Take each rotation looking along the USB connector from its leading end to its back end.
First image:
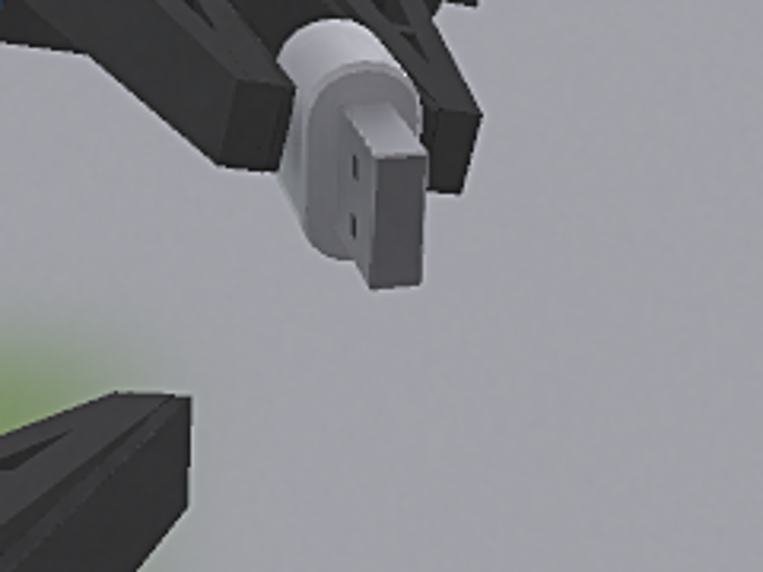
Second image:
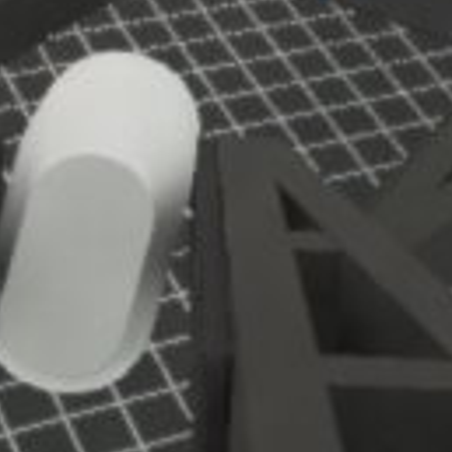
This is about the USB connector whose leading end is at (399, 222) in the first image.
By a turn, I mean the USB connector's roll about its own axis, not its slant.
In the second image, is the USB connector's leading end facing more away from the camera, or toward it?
Away

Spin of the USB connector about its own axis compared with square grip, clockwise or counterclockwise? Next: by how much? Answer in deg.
Counterclockwise, 12.5°

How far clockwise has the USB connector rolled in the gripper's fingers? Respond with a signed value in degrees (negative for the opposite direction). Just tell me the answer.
-12.5
